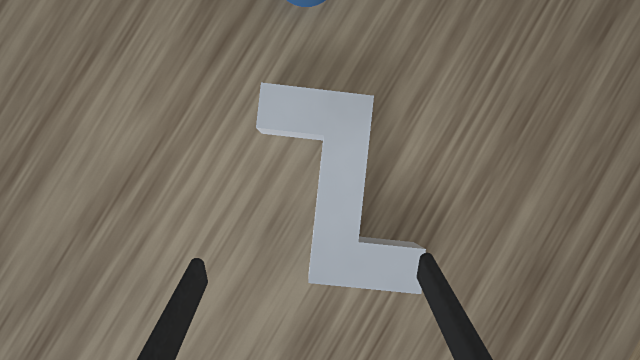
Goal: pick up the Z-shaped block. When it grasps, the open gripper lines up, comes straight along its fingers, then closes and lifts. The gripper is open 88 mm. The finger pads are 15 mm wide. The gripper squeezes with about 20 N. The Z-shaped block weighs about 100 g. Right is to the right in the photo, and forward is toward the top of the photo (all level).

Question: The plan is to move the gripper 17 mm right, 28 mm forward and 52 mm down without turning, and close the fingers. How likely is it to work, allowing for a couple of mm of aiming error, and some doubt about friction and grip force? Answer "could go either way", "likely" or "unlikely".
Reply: could go either way
